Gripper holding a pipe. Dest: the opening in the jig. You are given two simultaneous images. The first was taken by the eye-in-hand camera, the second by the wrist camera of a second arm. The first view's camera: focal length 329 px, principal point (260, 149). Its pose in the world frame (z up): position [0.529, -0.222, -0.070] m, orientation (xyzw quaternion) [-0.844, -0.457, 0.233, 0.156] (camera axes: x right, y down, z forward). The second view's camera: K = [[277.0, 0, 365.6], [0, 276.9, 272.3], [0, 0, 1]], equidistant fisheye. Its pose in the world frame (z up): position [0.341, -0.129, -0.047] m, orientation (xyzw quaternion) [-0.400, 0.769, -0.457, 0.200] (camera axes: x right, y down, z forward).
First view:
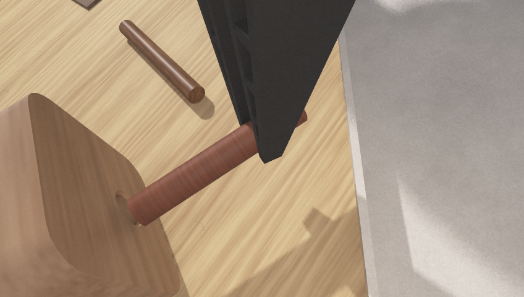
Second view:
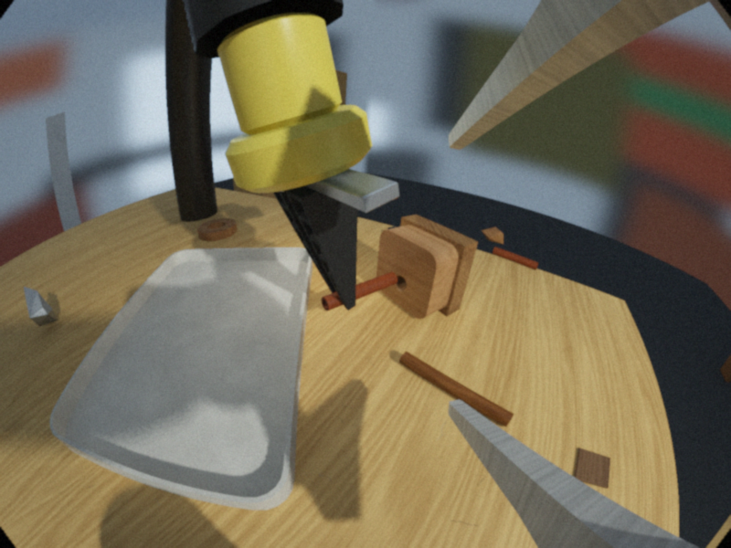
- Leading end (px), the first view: (137, 212)
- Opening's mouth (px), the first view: (129, 207)
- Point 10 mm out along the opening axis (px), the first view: (155, 191)
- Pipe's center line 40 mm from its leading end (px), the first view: (246, 141)
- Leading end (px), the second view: (392, 278)
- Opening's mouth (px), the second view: (400, 283)
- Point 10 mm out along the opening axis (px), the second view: (390, 287)
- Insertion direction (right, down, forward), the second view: [0.80, -0.26, 0.54]
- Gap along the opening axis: 3.6 mm
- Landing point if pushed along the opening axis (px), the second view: (396, 276)
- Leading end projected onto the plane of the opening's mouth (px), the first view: (127, 218)

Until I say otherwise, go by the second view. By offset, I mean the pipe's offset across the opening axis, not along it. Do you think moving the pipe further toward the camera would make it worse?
No
